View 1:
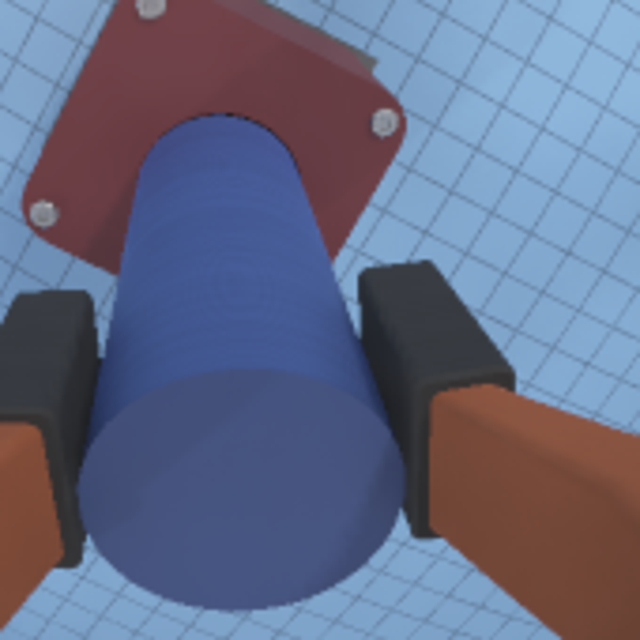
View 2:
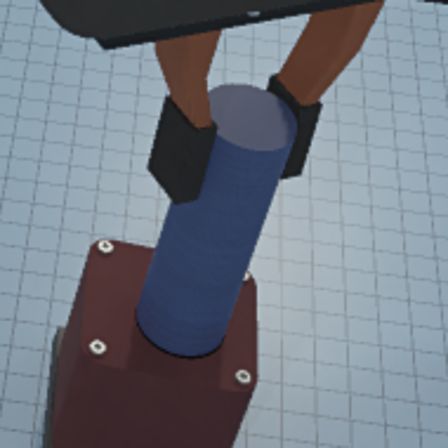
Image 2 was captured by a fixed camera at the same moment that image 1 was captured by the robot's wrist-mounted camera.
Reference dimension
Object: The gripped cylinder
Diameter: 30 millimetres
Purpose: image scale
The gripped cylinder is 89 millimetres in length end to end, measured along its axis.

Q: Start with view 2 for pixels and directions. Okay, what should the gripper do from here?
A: It's lined up and straight, so push it straight in.
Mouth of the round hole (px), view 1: (219,192)
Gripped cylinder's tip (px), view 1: (218,193)
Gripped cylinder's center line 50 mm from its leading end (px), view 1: (228,317)
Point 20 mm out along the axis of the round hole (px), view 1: (222,232)
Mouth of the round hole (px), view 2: (180,322)
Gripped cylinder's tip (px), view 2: (180,319)
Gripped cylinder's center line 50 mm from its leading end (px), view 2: (218,209)
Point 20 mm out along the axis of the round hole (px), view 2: (195,279)
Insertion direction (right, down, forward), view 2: [-0.21, 0.84, 0.50]
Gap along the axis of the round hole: 0.001 m
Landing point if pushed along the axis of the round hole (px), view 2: (179,322)
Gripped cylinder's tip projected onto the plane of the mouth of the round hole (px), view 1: (218,191)
